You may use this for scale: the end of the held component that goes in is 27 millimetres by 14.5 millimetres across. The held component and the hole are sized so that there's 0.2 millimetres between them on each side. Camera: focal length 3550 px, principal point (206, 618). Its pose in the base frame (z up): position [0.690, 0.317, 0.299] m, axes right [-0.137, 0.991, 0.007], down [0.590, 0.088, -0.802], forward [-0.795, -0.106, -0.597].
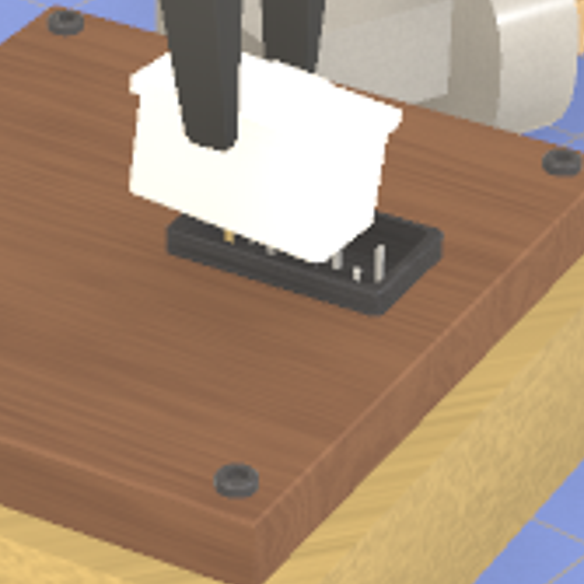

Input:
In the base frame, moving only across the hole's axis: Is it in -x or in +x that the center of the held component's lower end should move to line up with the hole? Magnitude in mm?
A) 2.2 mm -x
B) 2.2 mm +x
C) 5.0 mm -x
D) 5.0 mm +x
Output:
C
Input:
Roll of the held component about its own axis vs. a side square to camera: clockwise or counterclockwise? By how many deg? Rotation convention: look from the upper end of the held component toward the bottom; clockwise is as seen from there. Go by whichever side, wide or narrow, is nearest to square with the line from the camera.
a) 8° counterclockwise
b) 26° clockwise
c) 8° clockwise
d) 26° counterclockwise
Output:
b
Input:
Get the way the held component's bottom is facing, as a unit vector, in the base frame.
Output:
[0.05, -0.11, -0.99]
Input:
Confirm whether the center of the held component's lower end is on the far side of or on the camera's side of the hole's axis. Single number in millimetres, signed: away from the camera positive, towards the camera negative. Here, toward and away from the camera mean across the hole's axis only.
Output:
-4.3
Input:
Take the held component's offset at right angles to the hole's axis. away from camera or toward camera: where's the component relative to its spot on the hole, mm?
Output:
toward camera, 4.3 mm
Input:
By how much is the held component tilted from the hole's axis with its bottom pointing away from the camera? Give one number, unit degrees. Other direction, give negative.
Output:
-2
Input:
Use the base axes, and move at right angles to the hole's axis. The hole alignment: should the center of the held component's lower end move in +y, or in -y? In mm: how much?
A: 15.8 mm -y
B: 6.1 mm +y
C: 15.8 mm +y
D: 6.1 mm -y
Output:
B
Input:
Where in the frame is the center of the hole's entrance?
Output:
(304, 228)
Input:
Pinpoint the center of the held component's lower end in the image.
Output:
(250, 207)
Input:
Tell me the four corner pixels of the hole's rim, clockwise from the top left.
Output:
(177, 225), (238, 174), (431, 231), (374, 285)
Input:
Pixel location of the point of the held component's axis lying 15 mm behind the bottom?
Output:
(266, 95)
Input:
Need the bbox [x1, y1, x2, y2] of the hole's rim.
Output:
[177, 174, 431, 285]
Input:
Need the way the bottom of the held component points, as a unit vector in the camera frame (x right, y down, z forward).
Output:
[-0.12, 0.81, 0.57]
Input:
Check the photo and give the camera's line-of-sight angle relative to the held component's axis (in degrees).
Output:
62°
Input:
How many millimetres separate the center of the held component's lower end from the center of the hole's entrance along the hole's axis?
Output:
5.4 mm
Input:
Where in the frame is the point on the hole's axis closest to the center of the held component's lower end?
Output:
(305, 190)
